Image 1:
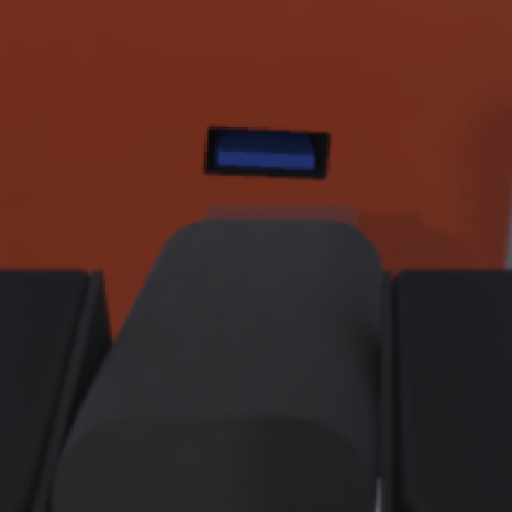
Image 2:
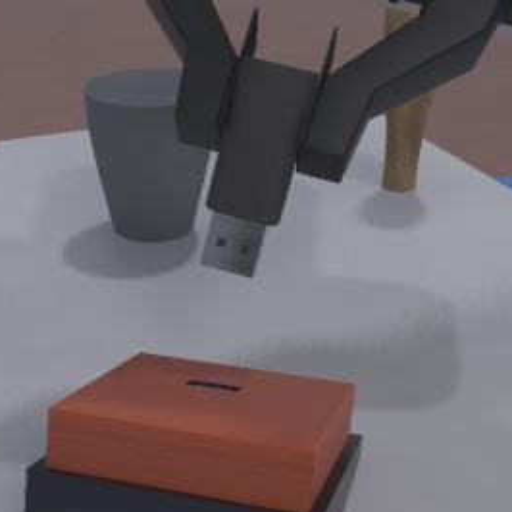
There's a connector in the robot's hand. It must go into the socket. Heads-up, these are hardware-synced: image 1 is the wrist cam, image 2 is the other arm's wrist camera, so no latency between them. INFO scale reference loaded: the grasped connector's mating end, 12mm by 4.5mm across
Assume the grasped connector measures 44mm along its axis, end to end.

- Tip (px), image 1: x=282, y=231
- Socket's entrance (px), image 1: x=267, y=153
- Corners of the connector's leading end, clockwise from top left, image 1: x=207, y=204, x=357, y=204, x=357, y=259, x=207, y=259
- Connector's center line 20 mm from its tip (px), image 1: x=258, y=327
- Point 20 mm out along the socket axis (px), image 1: x=284, y=218
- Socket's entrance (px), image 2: x=213, y=385
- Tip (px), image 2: x=227, y=269
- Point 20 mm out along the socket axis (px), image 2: x=222, y=298
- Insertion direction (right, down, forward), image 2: [-0.07, 0.95, 0.30]
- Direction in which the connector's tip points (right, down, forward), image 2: [-0.22, 0.91, 0.35]
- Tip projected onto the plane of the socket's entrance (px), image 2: x=215, y=387
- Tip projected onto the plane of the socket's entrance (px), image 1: x=260, y=142

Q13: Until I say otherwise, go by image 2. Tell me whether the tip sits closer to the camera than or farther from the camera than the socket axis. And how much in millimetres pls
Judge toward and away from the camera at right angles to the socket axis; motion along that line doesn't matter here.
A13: 1.2 mm closer

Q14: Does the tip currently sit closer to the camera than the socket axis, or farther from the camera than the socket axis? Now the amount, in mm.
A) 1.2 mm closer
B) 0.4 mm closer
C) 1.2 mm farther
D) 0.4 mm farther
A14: A

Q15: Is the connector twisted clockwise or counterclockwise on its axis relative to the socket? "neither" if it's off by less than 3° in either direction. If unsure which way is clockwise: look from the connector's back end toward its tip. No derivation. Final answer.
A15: Counterclockwise

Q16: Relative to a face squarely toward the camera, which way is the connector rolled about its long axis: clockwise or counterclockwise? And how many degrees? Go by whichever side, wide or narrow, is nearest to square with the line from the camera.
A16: 6° clockwise

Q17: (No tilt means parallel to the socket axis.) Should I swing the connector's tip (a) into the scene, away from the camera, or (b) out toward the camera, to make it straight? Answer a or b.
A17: b

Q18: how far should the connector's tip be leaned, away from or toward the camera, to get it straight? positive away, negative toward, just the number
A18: -2°

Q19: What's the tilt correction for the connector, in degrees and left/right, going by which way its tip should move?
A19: 9° right

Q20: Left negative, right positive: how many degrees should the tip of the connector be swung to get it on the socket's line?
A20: 9°
